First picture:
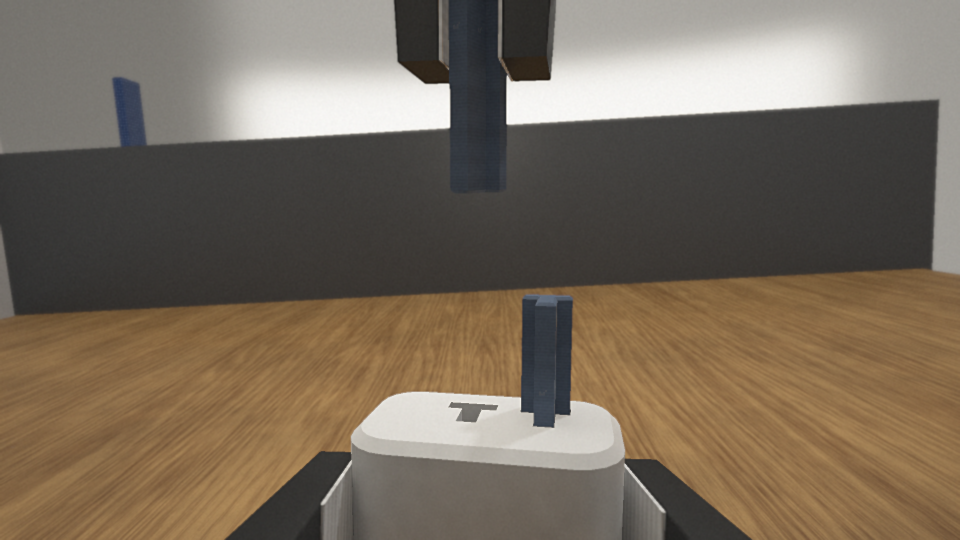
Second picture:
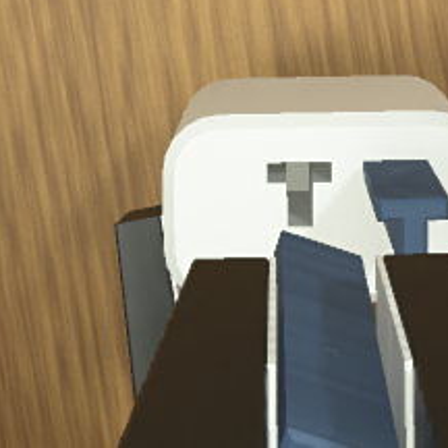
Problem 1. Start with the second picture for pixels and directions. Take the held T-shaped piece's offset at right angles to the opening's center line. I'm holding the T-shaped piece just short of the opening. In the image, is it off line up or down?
up

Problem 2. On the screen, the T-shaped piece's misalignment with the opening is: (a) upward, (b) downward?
(a) upward

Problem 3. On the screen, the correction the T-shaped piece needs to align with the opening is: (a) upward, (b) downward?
(b) downward

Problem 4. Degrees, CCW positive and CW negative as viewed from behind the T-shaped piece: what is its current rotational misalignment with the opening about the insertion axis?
-19.8°

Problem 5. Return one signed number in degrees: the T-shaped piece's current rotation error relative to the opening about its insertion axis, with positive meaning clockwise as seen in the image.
19.8

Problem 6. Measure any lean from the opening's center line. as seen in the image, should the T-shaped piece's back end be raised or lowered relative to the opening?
it should be raised.
